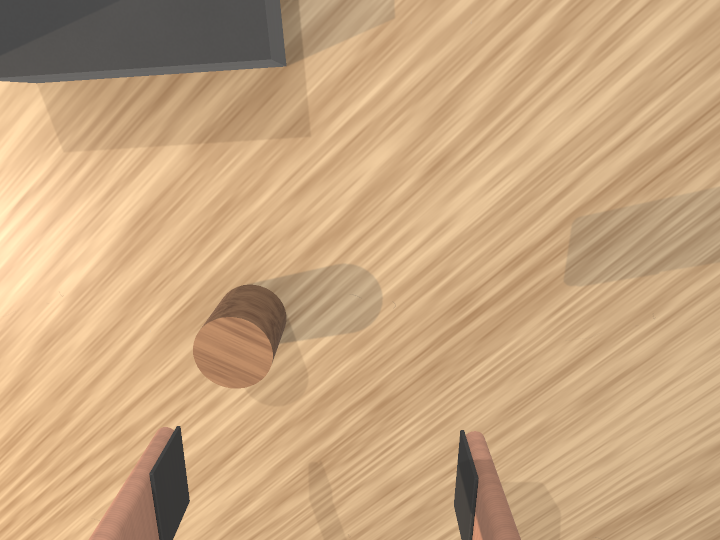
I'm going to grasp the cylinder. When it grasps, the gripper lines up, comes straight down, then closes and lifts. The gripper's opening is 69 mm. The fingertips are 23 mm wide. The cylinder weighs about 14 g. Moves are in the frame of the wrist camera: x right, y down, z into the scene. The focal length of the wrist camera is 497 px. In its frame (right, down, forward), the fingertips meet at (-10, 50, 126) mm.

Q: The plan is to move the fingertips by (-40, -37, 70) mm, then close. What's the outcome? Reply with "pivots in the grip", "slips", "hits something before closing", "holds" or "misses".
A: holds

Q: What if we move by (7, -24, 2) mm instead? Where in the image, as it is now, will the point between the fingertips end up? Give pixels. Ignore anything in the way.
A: (347, 369)

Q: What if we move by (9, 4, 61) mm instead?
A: (358, 413)

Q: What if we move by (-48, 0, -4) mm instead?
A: (123, 472)
